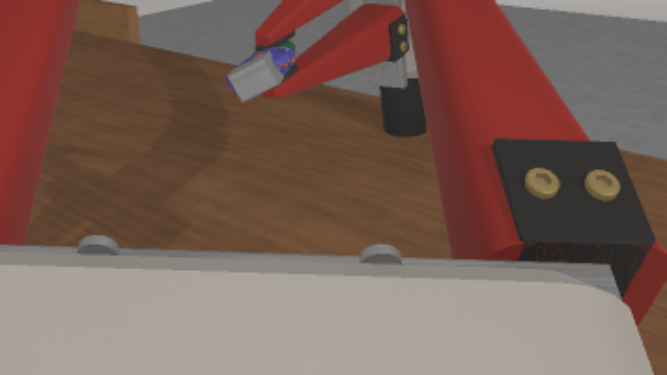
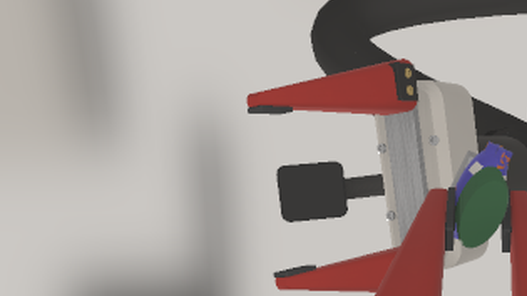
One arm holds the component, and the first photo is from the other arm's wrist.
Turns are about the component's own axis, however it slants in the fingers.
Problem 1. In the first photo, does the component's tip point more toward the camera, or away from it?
toward
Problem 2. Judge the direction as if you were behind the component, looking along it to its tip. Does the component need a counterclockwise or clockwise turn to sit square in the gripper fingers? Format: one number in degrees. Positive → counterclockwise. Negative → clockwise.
+25
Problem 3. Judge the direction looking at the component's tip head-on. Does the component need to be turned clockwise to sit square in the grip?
yes
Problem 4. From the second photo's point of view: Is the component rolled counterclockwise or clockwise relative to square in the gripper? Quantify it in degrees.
clockwise, 25 deg
